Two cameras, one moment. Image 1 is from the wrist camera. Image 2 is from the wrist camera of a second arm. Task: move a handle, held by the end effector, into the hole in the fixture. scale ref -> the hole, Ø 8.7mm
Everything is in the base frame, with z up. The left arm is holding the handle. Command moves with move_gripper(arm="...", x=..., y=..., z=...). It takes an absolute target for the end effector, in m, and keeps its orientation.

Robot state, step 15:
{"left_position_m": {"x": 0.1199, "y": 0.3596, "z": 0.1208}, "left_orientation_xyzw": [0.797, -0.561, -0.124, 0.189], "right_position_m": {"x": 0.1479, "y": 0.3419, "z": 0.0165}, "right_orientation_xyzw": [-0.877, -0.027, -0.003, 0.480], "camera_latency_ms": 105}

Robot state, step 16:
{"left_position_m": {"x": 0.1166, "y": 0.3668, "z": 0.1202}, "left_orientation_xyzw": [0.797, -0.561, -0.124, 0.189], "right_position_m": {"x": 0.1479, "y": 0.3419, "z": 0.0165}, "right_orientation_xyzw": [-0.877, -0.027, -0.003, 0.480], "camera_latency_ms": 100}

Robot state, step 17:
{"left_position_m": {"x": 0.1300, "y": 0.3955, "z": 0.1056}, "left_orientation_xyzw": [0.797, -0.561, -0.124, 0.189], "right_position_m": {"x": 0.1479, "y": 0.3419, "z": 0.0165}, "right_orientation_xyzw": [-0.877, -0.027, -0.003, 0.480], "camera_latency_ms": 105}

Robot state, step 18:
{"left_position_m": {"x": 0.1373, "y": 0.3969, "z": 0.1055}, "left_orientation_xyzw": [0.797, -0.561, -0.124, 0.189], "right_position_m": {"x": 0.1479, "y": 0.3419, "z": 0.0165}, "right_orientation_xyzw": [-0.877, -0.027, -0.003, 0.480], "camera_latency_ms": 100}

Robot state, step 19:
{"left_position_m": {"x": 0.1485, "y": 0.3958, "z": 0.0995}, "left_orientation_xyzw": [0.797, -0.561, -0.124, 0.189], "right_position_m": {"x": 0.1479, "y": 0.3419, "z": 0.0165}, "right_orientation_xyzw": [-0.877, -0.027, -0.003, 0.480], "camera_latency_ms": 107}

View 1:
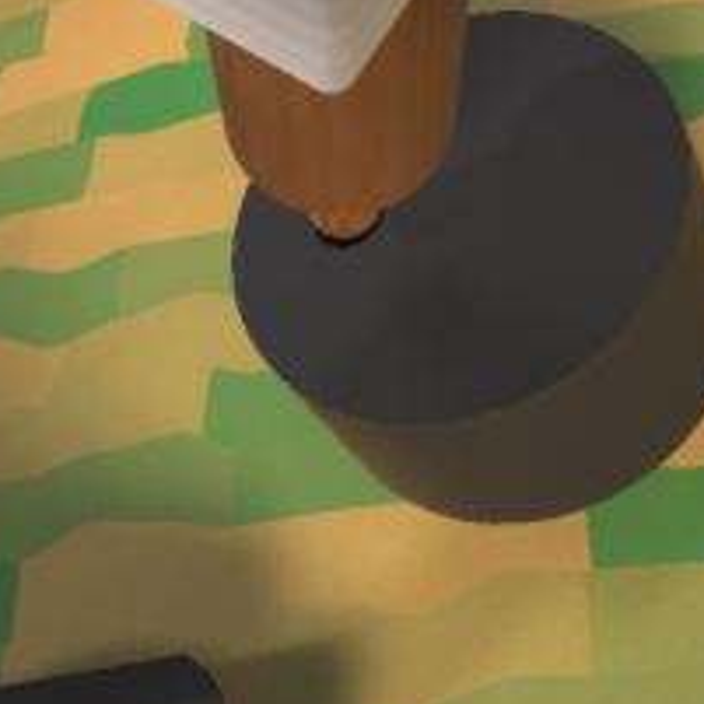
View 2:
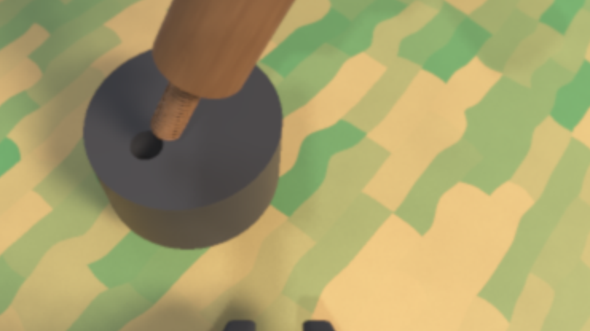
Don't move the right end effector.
move_gripper(arm="right", x=0.1479, y=0.3419, z=0.0165)
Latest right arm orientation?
[-0.877, -0.027, -0.003, 0.480]
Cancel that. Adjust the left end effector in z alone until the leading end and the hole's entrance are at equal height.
move_gripper(arm="left", x=0.1485, y=0.3958, z=0.0902)
